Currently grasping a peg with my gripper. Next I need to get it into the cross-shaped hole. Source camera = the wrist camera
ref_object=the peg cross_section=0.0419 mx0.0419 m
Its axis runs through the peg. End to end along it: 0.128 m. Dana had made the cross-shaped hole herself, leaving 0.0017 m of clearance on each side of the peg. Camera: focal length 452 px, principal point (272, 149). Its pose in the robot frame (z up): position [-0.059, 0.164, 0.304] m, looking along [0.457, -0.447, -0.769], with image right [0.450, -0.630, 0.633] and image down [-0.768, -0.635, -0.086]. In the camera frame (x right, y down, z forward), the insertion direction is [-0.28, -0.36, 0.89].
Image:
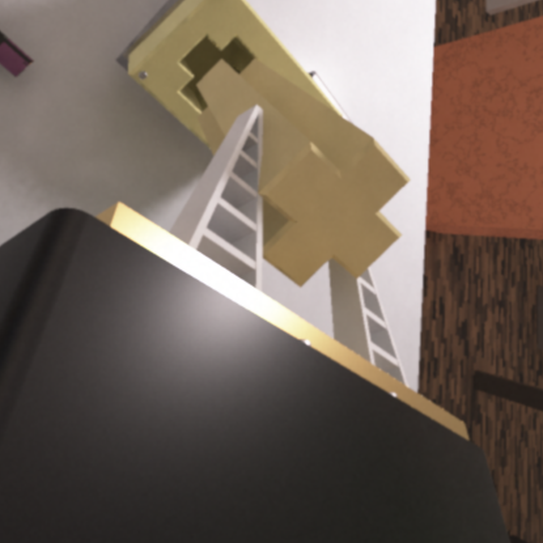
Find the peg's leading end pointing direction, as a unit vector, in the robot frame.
[0.55, -0.02, -0.83]
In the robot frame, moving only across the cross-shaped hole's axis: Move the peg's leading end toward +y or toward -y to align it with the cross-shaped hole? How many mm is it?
4.2 mm +y
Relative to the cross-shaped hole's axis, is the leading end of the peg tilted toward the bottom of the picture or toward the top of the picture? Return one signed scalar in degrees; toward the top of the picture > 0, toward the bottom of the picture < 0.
-1
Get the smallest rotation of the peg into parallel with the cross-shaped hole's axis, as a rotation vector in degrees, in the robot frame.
[1, -1, 1]
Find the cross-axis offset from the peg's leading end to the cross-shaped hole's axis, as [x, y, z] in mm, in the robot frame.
[0.4, 4.2, 0.3]
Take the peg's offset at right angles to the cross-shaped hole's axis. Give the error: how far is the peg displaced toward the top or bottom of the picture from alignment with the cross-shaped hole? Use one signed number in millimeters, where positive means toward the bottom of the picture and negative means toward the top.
+3.5 mm
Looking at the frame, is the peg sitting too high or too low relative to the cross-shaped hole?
Too low
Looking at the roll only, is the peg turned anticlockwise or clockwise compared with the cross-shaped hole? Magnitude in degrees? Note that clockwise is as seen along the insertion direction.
1 deg anticlockwise
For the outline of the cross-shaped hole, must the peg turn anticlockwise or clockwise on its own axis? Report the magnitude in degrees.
1 deg clockwise
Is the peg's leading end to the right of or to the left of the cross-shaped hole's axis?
Right
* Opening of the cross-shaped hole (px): (220, 77)
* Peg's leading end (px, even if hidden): (237, 99)
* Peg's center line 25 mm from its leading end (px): (248, 112)
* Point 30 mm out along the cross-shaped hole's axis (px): (230, 89)
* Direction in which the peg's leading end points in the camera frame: [-0.27, -0.34, 0.90]
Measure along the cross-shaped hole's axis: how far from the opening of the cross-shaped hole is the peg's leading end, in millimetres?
Unclear from this far: roughly 15 to 43 mm. A closer look would help.
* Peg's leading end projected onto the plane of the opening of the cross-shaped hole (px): (224, 83)
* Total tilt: 1 deg
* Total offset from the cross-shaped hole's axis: 4.3 mm
